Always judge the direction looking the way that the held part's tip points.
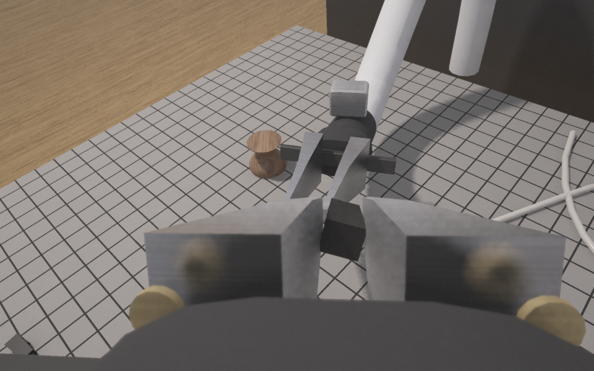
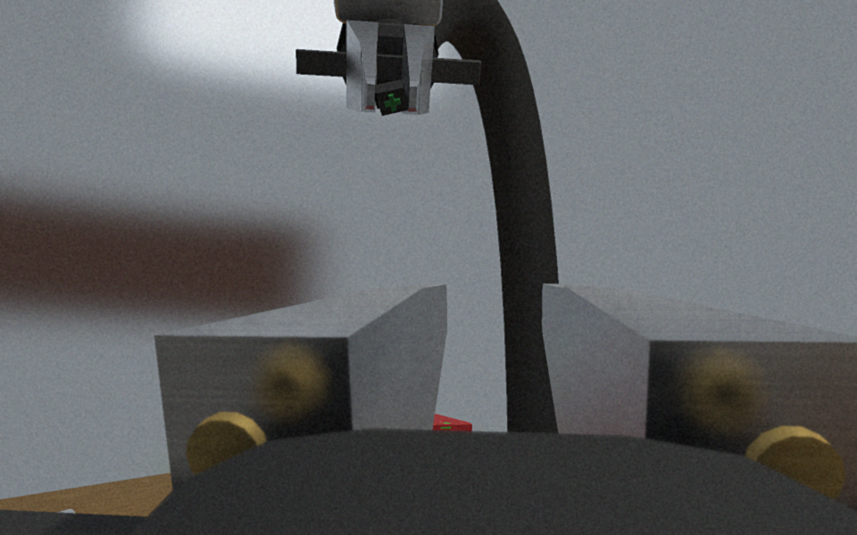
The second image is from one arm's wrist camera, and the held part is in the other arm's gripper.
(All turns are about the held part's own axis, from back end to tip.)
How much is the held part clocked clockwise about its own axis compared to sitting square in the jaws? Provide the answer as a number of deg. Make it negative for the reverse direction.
15
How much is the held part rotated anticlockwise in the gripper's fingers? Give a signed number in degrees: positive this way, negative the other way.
-15
